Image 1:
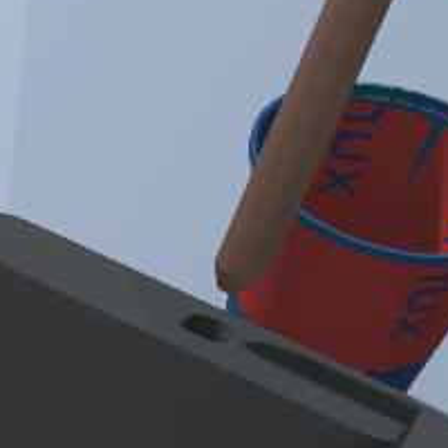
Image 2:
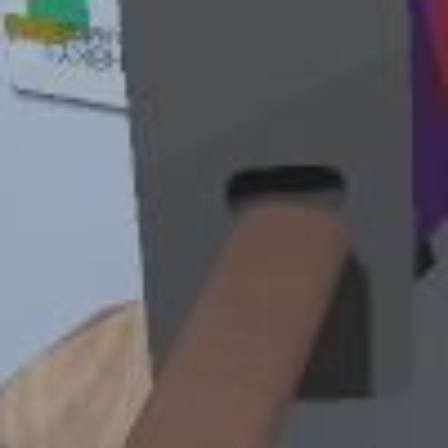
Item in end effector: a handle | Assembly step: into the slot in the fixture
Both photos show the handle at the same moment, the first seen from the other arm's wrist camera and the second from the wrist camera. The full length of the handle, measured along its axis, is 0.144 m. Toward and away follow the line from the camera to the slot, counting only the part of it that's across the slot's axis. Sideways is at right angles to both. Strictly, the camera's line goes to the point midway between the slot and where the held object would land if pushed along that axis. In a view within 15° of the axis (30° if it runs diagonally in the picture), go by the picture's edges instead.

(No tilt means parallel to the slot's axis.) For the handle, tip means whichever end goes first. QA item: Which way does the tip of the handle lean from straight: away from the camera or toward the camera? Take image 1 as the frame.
The tip leans 13° away from the camera.
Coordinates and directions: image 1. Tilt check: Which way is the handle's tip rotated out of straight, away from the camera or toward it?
The tip is rotated 13° away from the camera.
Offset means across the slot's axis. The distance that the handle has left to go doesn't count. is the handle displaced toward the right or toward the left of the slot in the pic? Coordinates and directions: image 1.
toward the right
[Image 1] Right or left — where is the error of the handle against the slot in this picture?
Right
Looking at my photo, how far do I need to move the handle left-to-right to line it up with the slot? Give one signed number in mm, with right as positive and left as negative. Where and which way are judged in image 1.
-0.6 mm
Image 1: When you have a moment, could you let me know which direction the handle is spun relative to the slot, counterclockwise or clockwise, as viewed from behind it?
Clockwise
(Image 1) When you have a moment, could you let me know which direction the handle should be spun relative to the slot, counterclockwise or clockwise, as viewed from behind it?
Counterclockwise
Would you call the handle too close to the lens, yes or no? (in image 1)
No
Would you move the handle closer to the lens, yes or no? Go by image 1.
Yes
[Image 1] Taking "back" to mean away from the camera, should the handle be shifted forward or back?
forward
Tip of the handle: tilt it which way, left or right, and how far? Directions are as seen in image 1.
2° to the left
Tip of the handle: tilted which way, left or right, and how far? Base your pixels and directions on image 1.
2° to the right
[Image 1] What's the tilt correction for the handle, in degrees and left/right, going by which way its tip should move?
2° left
